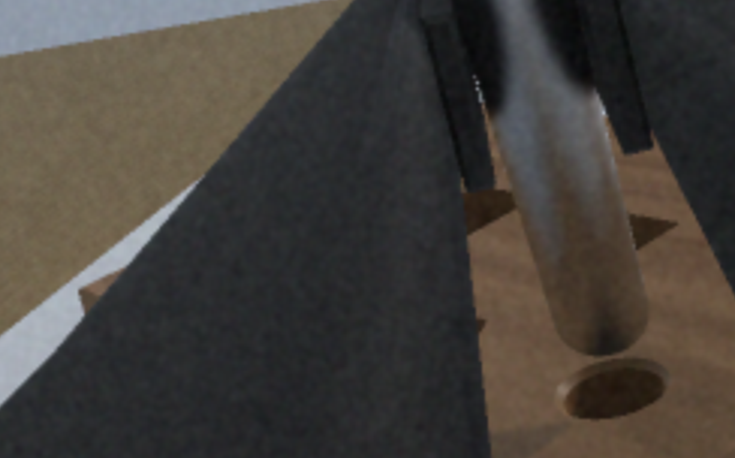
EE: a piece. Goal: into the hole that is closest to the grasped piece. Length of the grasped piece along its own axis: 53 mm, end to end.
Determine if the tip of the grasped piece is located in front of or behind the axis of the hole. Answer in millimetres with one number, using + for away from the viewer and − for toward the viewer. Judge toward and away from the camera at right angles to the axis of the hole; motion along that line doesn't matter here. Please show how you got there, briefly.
Bottom at (600, 311), hole at (612, 387)
Gap along the axis ≈ 6.2 mm
Pushed straight in, it lands at (616, 371)
Its miss has a component of 14.7 px away from the viewer
Scale that way ≈ 5.02 px/mm
Offset = 14.7 / 5.02 = 2.9 mm
So: 2.9
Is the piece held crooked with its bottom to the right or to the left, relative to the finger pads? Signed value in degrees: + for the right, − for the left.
1
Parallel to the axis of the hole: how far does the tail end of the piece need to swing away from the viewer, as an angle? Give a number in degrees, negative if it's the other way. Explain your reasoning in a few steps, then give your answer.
If it were straight, the piece would be seen about 66° from end-on
It's seen about 33° from end-on
Its tail end leans 66 - 33 = 33° toward the viewer, so its bottom points away from the viewer
So: 33
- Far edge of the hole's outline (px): (606, 363)
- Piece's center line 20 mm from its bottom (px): (565, 186)
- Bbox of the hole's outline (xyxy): [562, 361, 662, 415]
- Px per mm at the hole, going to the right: 10.5
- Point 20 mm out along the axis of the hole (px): (561, 188)
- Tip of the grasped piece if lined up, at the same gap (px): (596, 326)
